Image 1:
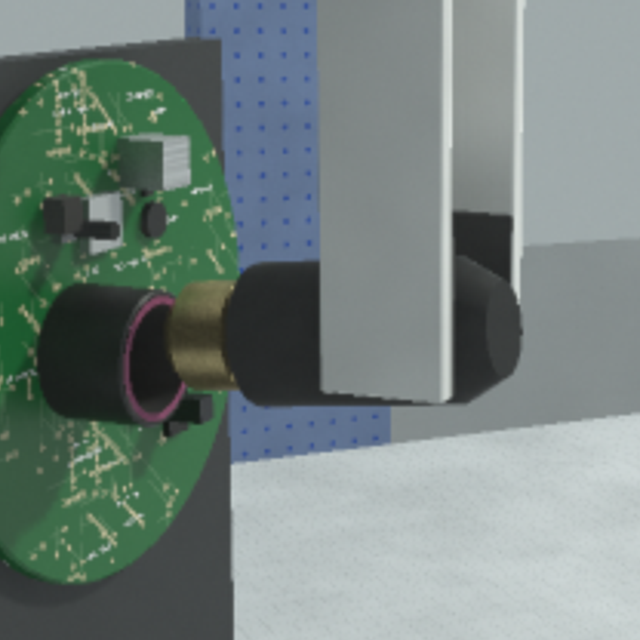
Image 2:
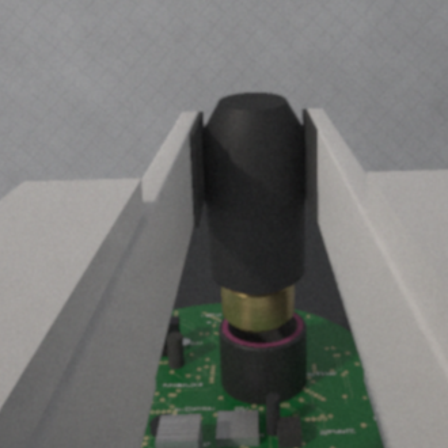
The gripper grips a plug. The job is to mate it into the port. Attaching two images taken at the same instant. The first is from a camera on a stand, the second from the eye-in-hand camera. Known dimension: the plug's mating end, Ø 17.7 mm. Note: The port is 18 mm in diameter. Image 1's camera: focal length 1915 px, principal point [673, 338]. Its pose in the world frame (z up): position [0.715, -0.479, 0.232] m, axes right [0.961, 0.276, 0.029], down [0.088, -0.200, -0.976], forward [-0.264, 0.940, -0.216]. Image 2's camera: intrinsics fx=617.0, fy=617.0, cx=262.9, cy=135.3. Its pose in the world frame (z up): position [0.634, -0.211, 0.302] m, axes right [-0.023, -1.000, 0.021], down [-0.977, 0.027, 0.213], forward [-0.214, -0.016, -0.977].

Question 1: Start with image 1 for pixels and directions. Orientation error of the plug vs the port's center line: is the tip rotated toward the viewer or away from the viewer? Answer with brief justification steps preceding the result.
If it were straight, the plug would be seen about 60° from end-on
It's seen about 59° from end-on
Its rear end leans 60 - 59 = 1° toward the viewer, so its tip points away from the viewer
So: Away
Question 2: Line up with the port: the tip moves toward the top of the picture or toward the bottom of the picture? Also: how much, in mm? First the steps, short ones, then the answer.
Tip at [184, 336], port at [158, 358]
Gap along the axis ≈ 4.3 mm
Pushed straight in, it lands at [161, 334]
Its miss has a component of 24.7 px toward the top of the picture
Scale that way ≈ 6.19 px/mm
Offset = 24.7 / 6.19 = 4.0 mm
So: Down, 4.0 mm
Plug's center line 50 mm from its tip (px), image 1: [473, 329]
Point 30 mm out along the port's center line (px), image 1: [328, 376]
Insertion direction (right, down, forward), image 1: [-0.96, -0.09, 0.26]
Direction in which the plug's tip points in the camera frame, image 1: [-0.96, 0.02, 0.28]
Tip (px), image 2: [258, 317]
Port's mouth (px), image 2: [262, 324]
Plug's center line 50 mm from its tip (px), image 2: [253, 123]
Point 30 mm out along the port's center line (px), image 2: [259, 212]
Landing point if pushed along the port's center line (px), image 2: [259, 333]
